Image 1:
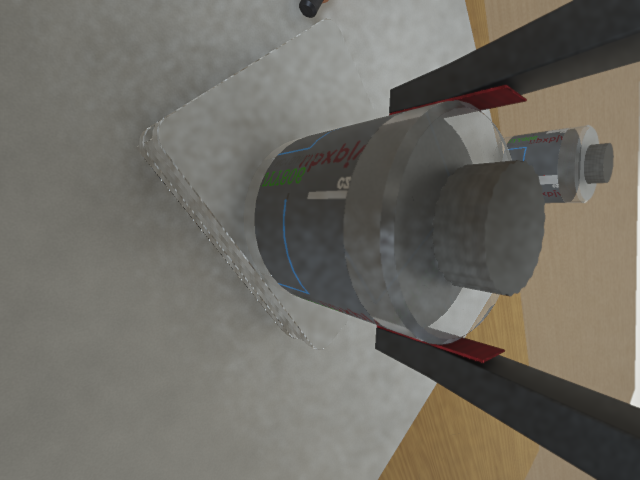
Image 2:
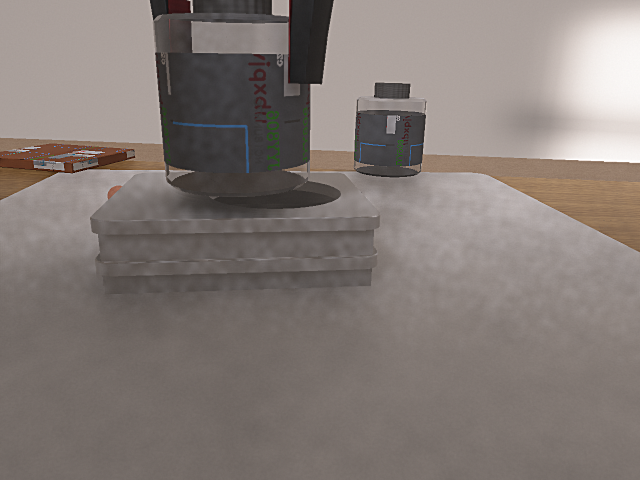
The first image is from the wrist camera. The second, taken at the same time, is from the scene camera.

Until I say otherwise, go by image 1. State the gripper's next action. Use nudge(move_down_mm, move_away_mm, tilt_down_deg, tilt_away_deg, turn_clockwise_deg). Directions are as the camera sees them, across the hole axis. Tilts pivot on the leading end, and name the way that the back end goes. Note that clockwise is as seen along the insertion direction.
nudge(1.2, 23.9, 0, 1, 0)
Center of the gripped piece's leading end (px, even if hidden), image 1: (312, 218)
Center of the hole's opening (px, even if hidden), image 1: (339, 222)
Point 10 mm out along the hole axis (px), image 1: (355, 223)
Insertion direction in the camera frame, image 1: [-0.63, -0.09, 0.77]
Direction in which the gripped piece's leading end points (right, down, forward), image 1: [-0.62, -0.09, 0.78]
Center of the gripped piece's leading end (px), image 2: (239, 180)
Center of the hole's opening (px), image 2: (275, 192)
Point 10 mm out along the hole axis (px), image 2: (275, 171)
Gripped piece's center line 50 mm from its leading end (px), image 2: (234, 59)
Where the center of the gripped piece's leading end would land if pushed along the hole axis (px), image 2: (240, 201)
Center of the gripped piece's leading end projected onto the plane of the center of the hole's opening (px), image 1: (298, 218)
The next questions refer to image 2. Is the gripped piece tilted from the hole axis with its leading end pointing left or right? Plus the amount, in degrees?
Right, 1°
